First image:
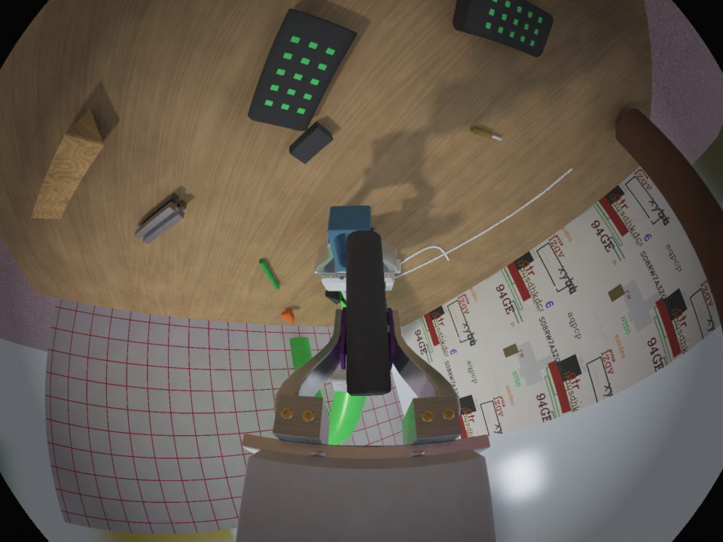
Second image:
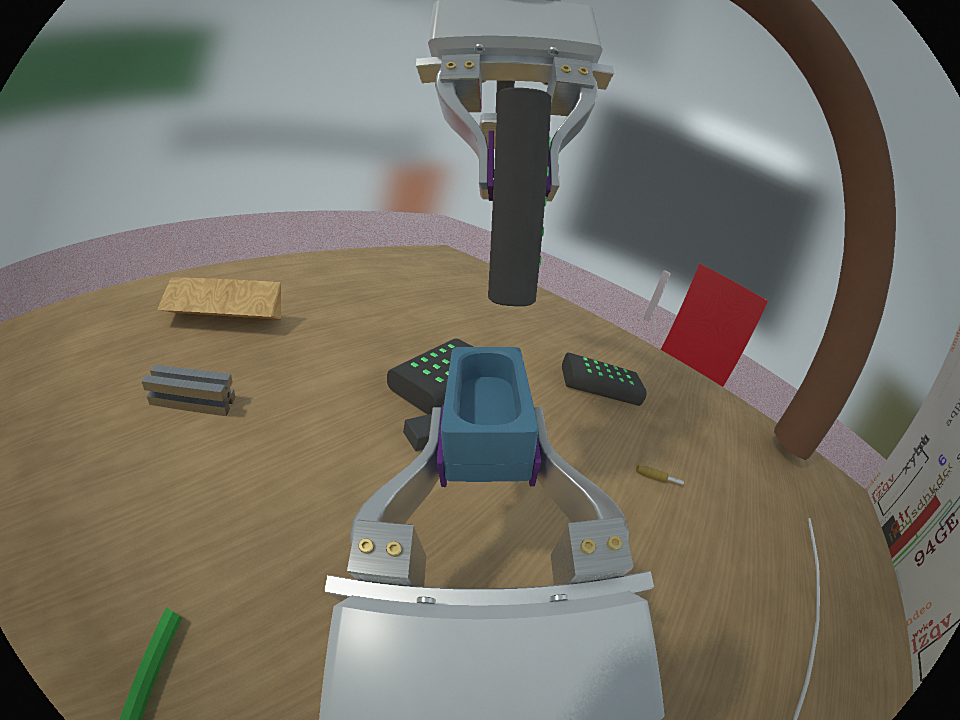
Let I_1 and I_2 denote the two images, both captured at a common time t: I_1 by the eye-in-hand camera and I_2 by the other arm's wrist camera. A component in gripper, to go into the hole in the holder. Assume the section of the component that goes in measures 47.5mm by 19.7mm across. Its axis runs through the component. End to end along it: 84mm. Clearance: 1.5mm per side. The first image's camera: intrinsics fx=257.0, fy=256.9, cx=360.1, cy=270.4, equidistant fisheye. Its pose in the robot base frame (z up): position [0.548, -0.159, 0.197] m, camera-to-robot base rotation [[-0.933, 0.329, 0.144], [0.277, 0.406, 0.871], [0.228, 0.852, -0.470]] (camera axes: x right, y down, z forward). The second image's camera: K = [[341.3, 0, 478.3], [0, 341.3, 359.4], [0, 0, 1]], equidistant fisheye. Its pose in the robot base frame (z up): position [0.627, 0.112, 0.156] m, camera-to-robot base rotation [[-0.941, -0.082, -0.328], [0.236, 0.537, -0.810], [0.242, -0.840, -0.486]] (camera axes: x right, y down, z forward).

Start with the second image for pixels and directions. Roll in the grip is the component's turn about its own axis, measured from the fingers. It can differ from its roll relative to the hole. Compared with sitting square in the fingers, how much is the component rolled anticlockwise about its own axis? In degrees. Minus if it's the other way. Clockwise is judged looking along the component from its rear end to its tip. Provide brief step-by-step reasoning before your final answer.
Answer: Across its tip, its midline runs from (490, 287) to (529, 290)
Square in the fingers, that would run from (490, 287) to (529, 290)
So it's rolled about 0°
So: 0

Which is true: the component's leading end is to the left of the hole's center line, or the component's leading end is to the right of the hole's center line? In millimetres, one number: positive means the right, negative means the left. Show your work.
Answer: Tip at (510, 289), hole at (487, 381)
Gap along the axis ≈ 25.1 mm
Pushed straight in, it lands at (508, 339)
Its miss has a component of 18.9 px to the right
Scale that way ≈ 2.32 px/mm
Offset = 18.9 / 2.32 = 8.1 mm
So: +8.1

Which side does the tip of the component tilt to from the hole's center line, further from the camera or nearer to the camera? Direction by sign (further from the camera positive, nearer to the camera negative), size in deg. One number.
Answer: 0

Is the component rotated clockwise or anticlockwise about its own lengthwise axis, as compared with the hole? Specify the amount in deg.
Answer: 3° clockwise

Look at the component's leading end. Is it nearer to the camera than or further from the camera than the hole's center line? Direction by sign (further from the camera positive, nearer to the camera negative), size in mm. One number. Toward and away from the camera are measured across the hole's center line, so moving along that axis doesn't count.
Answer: +38.3

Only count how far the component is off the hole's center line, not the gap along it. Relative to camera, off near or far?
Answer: Far

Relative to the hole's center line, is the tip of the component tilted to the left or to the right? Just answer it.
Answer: Left

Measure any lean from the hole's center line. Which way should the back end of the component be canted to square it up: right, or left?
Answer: It should be canted left.
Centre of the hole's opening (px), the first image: (351, 253)
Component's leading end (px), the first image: (363, 253)
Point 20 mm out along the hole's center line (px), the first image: (350, 275)
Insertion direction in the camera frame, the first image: [0.02, -0.87, 0.49]
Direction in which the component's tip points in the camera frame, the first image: [-0.02, -0.87, 0.49]
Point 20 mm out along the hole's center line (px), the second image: (488, 333)
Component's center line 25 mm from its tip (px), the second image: (514, 234)
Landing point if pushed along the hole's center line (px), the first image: (363, 222)
